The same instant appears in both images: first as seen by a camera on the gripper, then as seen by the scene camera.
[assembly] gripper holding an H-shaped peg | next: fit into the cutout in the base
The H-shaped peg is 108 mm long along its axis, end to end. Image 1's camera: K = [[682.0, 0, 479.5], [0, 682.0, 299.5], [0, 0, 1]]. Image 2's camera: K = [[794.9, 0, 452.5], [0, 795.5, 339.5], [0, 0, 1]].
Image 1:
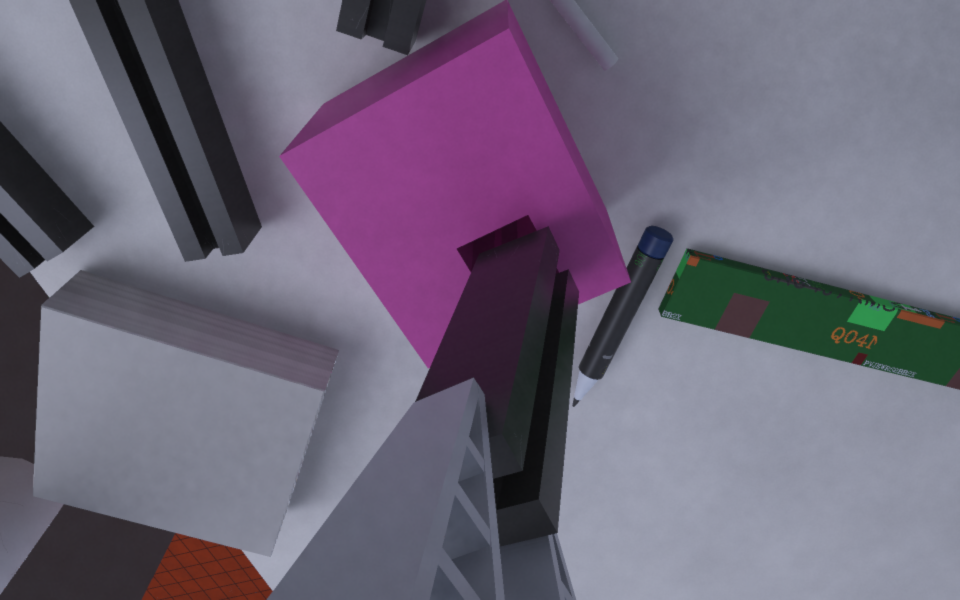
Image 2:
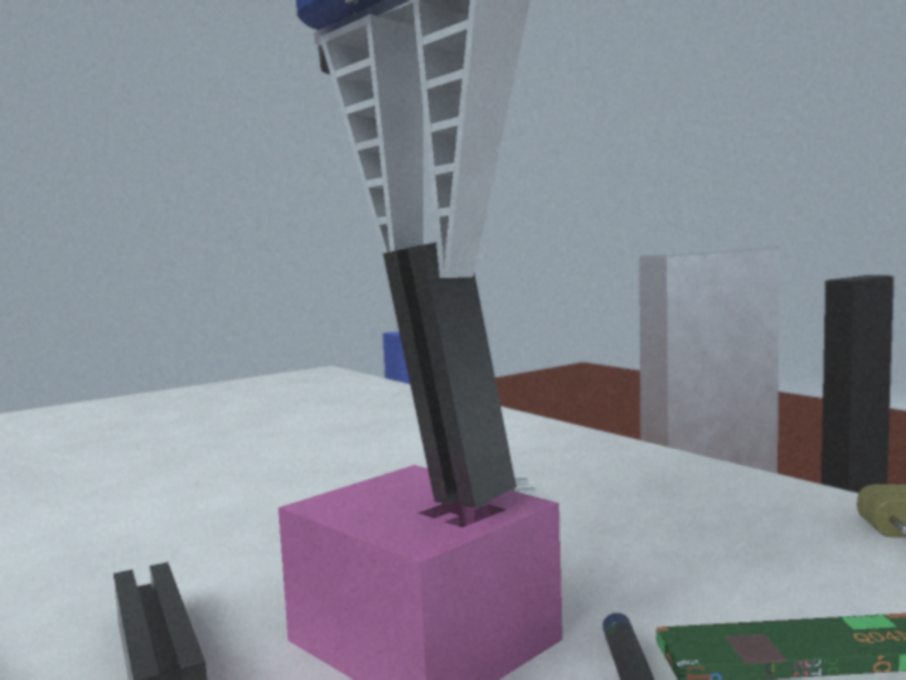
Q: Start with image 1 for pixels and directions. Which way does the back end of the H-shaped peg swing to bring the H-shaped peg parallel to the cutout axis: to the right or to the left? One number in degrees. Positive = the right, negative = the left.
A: +8
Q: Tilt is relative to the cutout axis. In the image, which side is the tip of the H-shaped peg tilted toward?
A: Right
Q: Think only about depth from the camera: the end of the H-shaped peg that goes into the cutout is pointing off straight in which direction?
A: Away from the camera
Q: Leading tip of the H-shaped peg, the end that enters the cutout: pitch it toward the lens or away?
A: Toward the lens
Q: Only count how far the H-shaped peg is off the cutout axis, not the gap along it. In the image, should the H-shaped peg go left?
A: Yes
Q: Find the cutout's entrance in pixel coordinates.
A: (509, 263)
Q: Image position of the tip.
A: (529, 272)
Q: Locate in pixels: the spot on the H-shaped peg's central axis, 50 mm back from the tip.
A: (510, 348)
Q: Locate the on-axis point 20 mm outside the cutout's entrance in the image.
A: (510, 293)
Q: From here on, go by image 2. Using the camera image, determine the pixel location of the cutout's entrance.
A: (461, 511)
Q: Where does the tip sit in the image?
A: (475, 494)
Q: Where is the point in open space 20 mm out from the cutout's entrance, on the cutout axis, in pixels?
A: (460, 465)
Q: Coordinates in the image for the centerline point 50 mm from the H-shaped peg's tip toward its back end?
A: (452, 381)
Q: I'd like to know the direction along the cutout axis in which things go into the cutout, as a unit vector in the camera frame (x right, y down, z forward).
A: [0.04, 0.99, 0.13]
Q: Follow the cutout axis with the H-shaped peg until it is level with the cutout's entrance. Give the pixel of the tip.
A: (476, 509)
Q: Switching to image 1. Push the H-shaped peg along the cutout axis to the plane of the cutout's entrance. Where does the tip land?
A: (528, 263)
